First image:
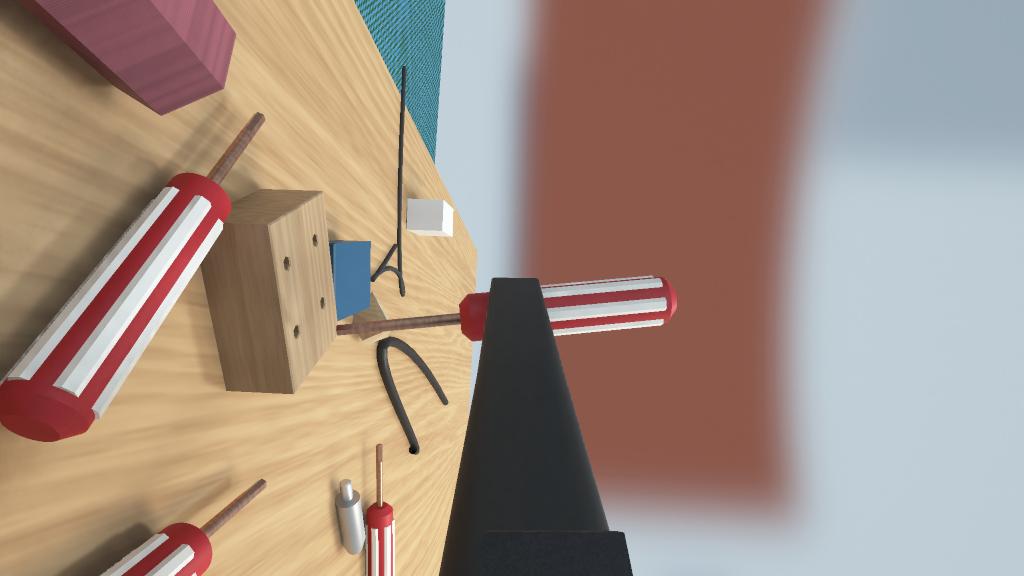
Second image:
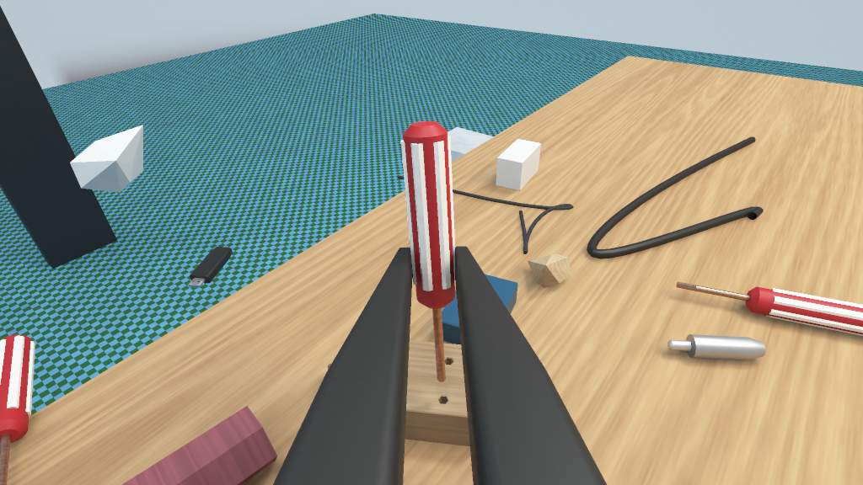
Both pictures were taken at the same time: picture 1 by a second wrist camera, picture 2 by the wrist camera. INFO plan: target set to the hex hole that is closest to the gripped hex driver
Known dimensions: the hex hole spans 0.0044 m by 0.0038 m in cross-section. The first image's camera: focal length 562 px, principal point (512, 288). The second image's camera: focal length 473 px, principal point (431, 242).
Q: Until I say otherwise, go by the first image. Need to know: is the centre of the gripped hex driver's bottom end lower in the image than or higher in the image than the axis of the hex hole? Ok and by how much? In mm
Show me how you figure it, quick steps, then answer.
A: Tip at (337, 330), hex hole at (297, 331)
Gap along the axis ≈ 12.3 mm
Pushed straight in, it lands at (297, 328)
Its miss has a component of 3.0 px toward the top of the picture
Scale that way ≈ 3.26 px/mm
Offset = 3.0 / 3.26 = 0.9 mm
Answer: higher, 0.9 mm
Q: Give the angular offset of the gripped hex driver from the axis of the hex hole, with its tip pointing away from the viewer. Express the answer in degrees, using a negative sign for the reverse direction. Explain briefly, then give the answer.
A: If it were straight, the gripped hex driver would be seen about 71° from end-on
It's seen about 79° from end-on
Its back end leans 79 - 71 = 8° away from the viewer, so its tip points toward the viewer
Answer: -8
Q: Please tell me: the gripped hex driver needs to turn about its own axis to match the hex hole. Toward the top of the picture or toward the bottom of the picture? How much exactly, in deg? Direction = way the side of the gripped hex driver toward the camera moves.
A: Hard to tell from this view: somewhere between 27° up and 5° down. A closer look or another angle would help.
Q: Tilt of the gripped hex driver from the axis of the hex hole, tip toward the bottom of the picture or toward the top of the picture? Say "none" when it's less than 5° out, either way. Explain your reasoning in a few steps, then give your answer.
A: Tip at (337, 330)
50 mm back along its center line: (498, 315)
If it were straight, that would be at (499, 337)
The difference has a component of 22.7 px toward the top of the picture
At about 3.23 px/mm, that's 22.7 / 3.23 = 7.0 mm
Its back end leans asin(7.0 / 50) = 8° that way, so its tip points toward the bottom of the picture
Answer: down
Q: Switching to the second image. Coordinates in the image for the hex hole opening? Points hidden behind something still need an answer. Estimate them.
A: (443, 399)
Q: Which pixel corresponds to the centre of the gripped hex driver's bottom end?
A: (441, 379)
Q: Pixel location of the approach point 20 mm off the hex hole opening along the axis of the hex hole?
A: (442, 369)
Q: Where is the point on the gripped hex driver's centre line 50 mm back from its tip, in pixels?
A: (434, 275)
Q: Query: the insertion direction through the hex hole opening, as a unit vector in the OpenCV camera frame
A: [0.03, 0.82, 0.57]
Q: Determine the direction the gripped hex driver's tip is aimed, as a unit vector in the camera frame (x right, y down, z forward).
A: [0.06, 0.91, 0.40]
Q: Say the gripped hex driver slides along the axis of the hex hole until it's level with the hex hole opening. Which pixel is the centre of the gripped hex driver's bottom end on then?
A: (442, 397)
